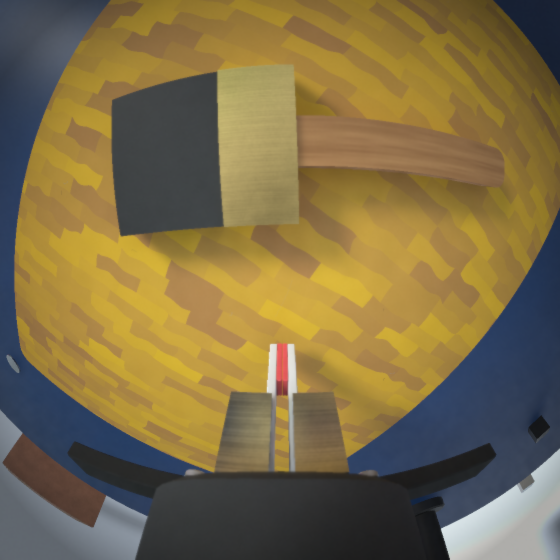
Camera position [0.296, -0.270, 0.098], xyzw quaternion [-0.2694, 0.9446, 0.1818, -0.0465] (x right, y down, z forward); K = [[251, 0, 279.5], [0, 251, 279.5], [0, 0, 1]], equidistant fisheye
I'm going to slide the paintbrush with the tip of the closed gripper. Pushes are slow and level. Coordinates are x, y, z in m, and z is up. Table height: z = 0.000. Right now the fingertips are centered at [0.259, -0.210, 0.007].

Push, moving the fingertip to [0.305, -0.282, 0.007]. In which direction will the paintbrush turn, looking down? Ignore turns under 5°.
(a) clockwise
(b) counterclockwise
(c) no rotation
c
